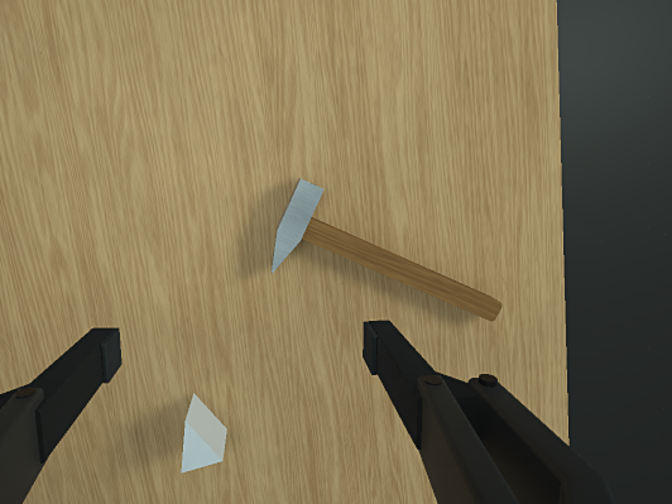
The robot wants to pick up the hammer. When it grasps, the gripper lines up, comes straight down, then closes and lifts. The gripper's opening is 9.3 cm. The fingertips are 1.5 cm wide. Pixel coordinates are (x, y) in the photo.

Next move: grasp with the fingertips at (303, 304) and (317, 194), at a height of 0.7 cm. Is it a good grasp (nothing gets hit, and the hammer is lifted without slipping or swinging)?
No.
